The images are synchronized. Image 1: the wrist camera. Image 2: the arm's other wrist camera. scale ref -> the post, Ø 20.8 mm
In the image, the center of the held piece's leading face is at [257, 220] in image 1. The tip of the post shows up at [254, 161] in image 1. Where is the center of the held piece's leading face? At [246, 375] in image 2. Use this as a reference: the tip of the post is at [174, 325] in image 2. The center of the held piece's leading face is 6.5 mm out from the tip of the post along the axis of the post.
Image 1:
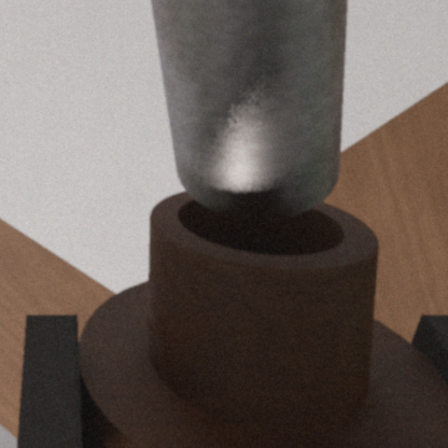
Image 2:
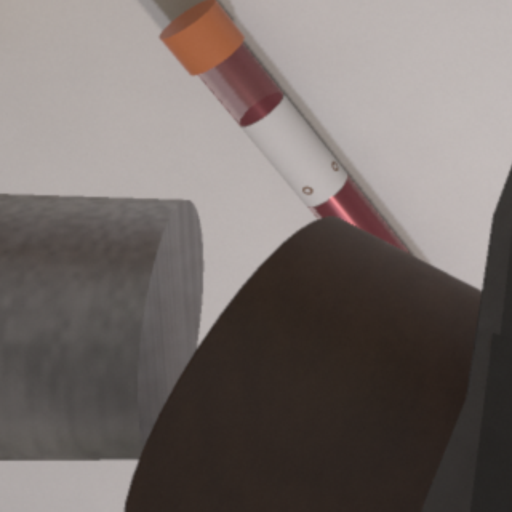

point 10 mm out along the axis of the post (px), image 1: [257, 213]
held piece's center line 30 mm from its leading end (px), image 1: [248, 424]
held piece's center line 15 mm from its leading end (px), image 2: [406, 462]
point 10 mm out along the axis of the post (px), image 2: [297, 327]
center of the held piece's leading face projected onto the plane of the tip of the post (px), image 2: [161, 374]
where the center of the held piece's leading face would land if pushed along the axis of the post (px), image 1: [255, 185]
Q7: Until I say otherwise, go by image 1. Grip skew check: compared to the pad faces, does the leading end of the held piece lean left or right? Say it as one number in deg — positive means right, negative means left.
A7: 0
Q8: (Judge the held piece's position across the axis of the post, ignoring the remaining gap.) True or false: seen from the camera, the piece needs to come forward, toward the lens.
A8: False
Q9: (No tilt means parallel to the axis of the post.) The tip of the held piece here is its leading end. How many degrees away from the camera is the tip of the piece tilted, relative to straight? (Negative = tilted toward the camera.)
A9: 27°
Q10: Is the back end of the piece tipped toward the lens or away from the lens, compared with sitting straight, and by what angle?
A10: Toward the lens, 27°
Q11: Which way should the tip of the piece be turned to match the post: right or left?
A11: Left
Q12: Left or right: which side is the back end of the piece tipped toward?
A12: Left
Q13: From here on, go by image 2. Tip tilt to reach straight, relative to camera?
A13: 10° toward the camera.
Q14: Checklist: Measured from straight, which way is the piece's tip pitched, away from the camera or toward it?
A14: The tip is pitched 10° away from the camera.
